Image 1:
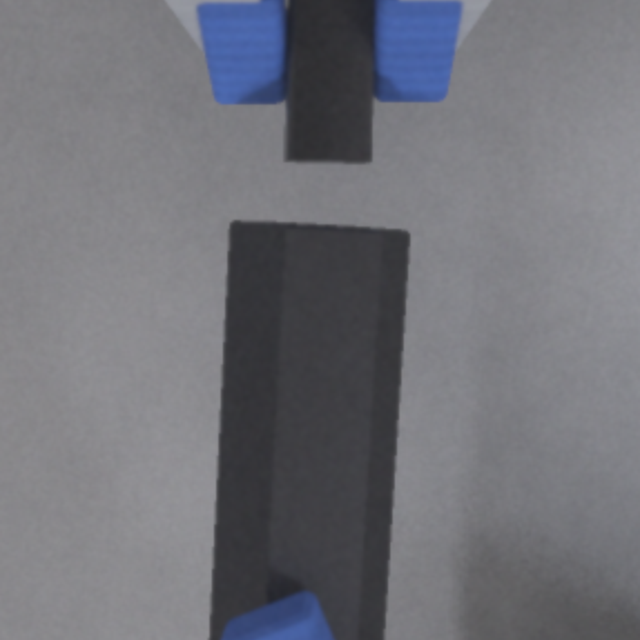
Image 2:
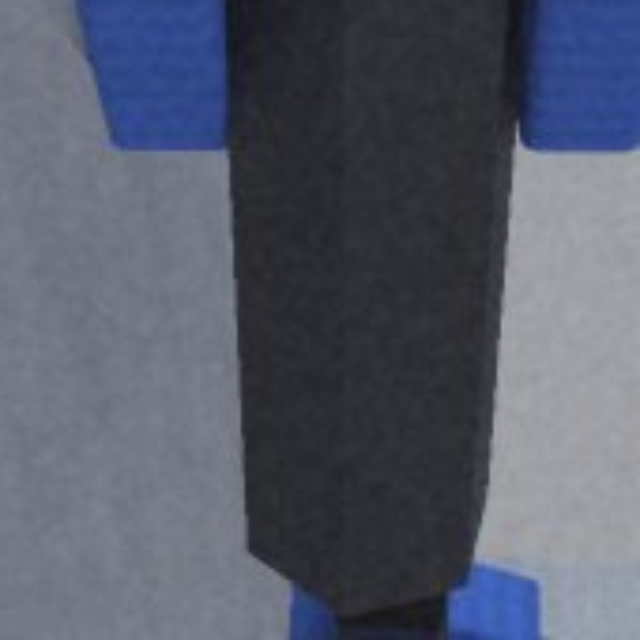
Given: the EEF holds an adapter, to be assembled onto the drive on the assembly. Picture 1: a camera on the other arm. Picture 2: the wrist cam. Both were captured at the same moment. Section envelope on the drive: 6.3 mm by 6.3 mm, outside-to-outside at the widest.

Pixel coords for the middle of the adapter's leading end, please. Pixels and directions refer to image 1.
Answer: (321, 225)
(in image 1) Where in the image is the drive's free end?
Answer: (326, 162)
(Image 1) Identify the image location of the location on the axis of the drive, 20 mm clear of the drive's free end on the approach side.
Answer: (321, 418)
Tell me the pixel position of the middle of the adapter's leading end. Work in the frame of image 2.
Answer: (368, 527)
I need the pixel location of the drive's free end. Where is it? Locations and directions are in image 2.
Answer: (393, 586)
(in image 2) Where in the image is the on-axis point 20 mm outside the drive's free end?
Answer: (397, 340)
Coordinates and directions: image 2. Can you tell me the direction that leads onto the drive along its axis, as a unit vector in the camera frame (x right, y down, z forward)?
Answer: [0.01, 0.64, 0.77]
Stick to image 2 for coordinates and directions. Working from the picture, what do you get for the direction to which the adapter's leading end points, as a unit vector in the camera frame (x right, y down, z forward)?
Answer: [0.00, 0.67, 0.75]
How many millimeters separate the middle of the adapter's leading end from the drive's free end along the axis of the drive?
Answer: 5 mm
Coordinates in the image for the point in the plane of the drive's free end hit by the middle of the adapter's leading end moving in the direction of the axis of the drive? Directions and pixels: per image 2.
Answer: (368, 580)
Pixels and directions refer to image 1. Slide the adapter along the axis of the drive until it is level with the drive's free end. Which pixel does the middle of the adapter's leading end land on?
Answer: (322, 162)
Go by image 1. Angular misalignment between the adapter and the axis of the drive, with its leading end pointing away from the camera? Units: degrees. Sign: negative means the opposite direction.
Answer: 1
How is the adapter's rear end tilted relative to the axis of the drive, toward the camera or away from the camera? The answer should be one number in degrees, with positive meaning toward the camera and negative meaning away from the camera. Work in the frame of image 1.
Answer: 1
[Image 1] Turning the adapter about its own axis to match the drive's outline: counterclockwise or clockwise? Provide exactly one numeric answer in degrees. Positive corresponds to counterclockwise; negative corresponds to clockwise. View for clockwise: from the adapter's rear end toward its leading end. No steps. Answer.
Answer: -25
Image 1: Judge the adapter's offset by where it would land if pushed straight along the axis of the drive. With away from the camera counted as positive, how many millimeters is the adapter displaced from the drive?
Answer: 1 mm
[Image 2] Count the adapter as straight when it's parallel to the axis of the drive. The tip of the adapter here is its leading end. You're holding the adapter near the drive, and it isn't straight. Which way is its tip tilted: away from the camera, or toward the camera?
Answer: toward
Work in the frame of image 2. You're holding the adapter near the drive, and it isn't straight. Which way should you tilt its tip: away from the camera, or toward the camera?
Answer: away
